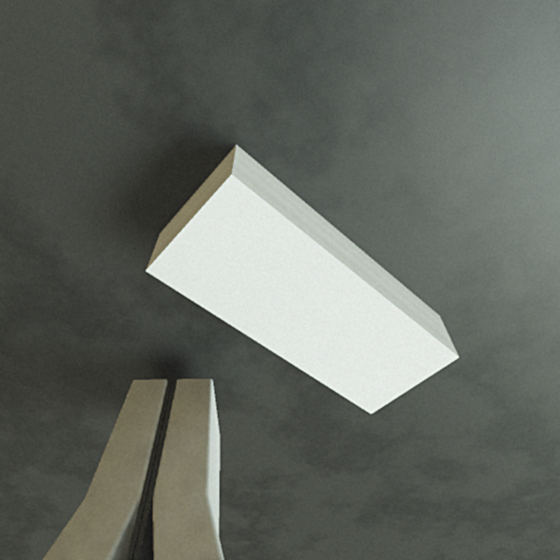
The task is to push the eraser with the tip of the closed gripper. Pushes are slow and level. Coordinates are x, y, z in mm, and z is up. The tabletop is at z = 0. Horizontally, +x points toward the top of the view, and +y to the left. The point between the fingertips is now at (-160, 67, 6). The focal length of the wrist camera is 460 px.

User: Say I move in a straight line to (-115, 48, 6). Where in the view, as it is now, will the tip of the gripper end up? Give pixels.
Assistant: (254, 241)

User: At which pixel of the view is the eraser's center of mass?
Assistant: (312, 296)

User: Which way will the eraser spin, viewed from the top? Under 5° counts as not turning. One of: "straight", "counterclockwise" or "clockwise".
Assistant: clockwise

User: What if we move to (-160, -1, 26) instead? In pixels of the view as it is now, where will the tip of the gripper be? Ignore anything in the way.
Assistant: (507, 486)

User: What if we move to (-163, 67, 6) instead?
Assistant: (179, 419)
